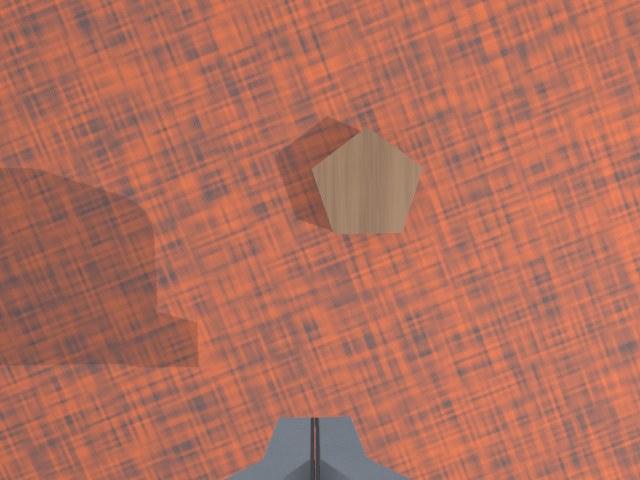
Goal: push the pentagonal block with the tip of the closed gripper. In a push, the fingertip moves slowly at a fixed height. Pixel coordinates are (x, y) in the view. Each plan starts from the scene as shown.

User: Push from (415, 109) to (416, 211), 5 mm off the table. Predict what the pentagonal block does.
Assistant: It slides, and turns clockwise by about 45° (seen from above).

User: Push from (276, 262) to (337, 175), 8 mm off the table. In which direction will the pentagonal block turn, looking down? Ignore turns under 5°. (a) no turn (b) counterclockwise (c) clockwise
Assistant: c

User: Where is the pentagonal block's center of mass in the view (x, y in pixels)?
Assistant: (365, 186)

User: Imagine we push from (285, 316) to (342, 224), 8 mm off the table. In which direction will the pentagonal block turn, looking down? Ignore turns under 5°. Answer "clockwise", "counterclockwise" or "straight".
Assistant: straight

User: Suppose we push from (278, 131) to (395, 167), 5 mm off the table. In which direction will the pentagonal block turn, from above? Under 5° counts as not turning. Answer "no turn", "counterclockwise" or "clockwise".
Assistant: clockwise

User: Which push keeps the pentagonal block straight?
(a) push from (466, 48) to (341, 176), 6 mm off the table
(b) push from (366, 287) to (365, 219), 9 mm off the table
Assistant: (b)
